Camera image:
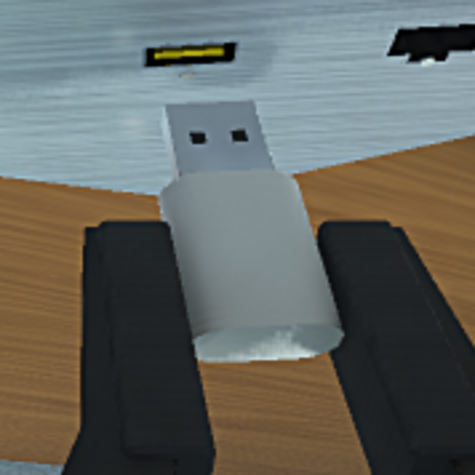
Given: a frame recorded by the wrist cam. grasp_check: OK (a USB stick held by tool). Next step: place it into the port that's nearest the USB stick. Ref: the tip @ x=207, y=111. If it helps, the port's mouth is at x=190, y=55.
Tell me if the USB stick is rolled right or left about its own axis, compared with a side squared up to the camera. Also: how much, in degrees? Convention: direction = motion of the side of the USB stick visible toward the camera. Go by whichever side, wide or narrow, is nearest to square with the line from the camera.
16° right
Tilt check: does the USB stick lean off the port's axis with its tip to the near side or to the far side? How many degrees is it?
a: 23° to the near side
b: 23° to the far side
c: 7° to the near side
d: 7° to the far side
d
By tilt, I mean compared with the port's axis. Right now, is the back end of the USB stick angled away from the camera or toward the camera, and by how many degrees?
Toward the camera, 7 degrees
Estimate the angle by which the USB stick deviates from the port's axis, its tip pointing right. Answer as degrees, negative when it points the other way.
-3
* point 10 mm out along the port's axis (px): x=200, y=118
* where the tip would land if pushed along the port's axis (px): x=196, y=51
